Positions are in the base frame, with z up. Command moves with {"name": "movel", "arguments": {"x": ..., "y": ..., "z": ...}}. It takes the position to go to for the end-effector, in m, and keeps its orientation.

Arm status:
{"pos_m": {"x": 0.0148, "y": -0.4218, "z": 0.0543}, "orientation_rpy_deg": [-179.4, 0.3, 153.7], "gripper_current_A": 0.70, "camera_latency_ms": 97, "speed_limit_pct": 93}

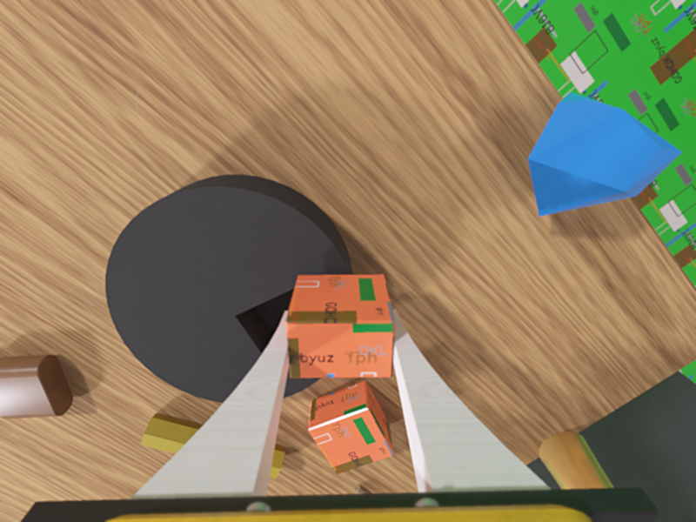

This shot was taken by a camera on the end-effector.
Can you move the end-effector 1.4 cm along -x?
{"name": "movel", "arguments": {"x": 0.0008, "y": -0.4218, "z": 0.0543}}
